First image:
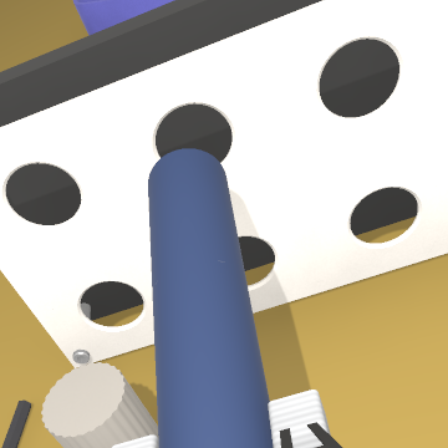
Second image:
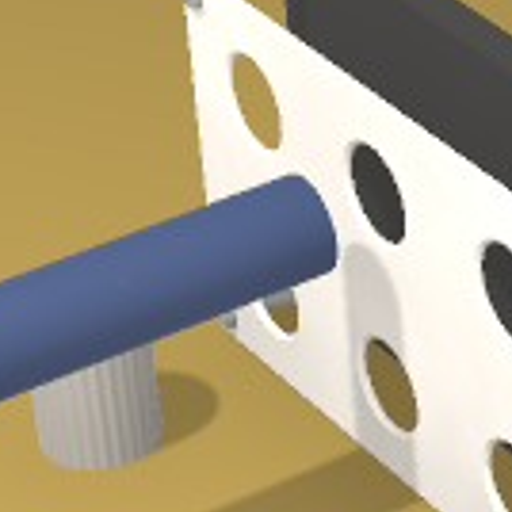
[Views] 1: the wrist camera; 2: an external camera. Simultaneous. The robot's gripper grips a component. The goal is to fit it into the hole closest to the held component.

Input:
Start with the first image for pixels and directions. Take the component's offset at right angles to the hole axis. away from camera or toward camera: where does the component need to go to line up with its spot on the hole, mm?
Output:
toward camera, 5 mm

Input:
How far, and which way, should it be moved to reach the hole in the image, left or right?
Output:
3 mm right
